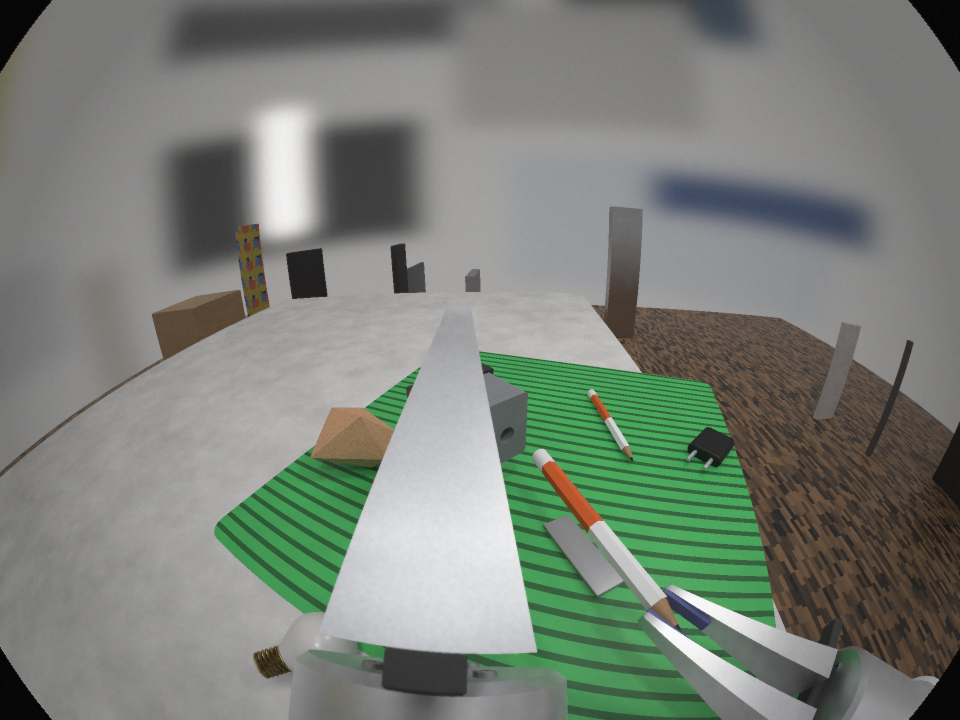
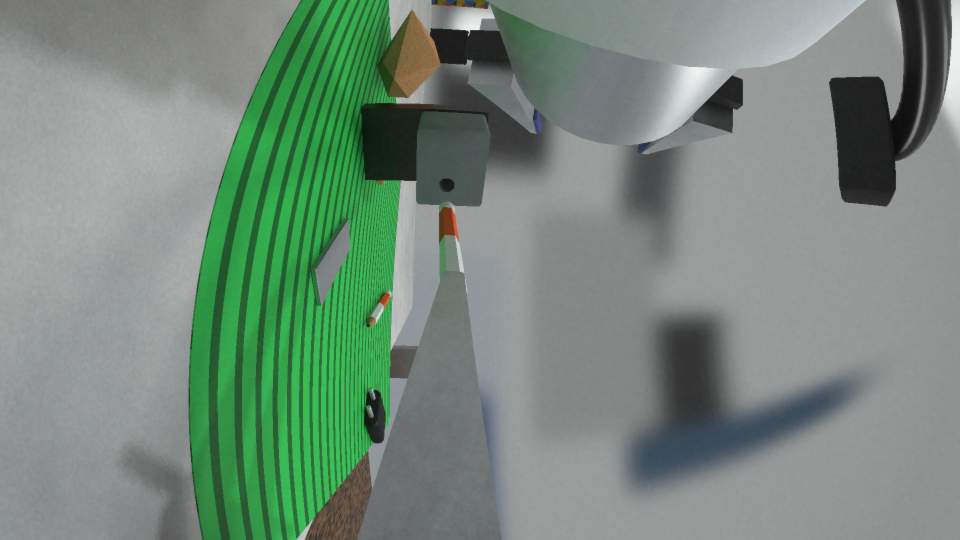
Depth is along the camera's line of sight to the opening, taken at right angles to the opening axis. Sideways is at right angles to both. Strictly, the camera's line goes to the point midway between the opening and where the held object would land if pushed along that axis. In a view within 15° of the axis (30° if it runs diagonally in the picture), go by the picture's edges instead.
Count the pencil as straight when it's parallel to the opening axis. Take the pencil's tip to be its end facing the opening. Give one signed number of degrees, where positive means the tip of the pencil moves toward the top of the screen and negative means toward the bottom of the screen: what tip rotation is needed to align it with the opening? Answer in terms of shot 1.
-13
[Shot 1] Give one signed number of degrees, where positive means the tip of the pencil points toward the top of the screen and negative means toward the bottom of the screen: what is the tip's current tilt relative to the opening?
13
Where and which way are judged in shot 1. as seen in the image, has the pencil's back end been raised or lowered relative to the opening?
it's been lowered.
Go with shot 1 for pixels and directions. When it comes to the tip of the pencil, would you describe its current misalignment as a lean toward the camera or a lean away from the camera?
Away
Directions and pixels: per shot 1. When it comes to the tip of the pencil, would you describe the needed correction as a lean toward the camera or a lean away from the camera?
Toward
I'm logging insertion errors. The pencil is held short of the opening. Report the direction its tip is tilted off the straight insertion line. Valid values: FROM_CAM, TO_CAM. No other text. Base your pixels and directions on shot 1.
FROM_CAM
